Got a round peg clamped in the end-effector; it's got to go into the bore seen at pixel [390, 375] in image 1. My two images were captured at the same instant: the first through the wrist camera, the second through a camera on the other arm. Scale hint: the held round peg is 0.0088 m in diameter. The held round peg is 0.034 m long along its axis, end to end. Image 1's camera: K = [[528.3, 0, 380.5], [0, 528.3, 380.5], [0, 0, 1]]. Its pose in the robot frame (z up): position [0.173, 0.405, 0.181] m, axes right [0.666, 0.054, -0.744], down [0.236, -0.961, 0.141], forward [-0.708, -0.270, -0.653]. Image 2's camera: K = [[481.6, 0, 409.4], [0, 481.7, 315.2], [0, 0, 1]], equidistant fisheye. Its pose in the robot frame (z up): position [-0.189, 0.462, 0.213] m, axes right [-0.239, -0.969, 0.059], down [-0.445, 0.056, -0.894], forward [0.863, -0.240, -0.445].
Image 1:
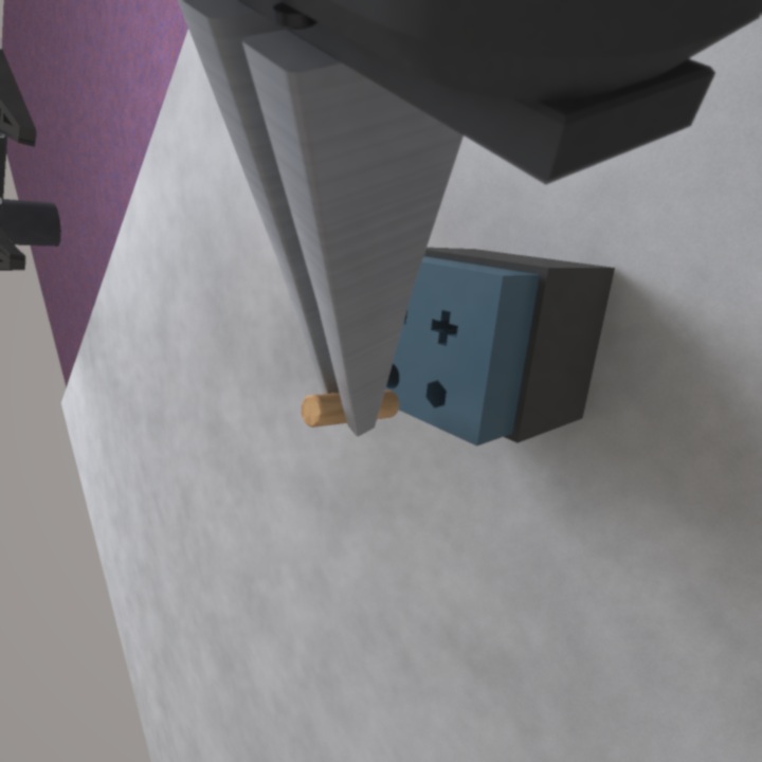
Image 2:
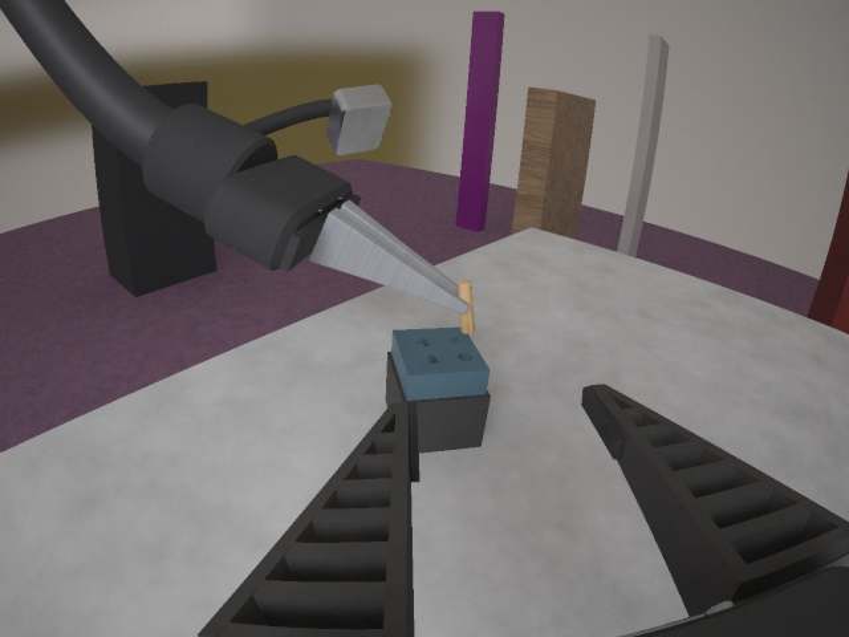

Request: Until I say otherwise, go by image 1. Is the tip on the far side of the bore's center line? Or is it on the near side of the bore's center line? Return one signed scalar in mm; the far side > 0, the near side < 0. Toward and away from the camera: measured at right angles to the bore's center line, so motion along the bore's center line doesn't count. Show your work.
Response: Image 1: tip at x=389, y=403, bore at x=390, y=375
Image 2: tip at x=468, y=331, bore at x=465, y=357
Let g be the gap along the axis, d the offset away from image 1's camera, and s the offset downward in image 1
s ≈ 8.9 mm
In image 1 it looks 1.8 mm out along the axis: 0.74 g + 0.67 d - 0.02 s = 1.8
In image 2 it looks 16.1 mm out along the axis: 0.86 g - 0.36 d + 0.37 s = 16.1
Solving: g = 11.0 mm, d = -9.2 mm
Answer: -9.2
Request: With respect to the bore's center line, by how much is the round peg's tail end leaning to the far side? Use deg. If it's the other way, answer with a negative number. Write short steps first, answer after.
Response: If it were straight, the round peg would be seen about 49° from end-on
It's seen about 39° from end-on
Its tail end leans 49 - 39 = 10° to the near side, so its tip points to the far side
Answer: -10
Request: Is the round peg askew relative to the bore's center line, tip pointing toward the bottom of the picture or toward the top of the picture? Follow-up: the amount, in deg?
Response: 5 degrees down
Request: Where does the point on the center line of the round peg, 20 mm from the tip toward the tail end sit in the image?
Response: x=345, y=407
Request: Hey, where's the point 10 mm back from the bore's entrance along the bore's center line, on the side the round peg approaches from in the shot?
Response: x=368, y=379
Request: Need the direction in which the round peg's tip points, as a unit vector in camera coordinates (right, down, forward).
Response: [0.64, -0.03, 0.77]
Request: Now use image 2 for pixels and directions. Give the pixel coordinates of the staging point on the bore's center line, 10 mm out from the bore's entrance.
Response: x=467, y=343
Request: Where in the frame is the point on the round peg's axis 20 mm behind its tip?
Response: x=466, y=302
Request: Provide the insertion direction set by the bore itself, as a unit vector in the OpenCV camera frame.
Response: [-0.06, 0.89, 0.44]
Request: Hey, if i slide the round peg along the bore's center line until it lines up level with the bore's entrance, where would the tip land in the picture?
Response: x=466, y=347
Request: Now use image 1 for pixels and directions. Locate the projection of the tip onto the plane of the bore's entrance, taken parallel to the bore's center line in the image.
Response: x=414, y=398
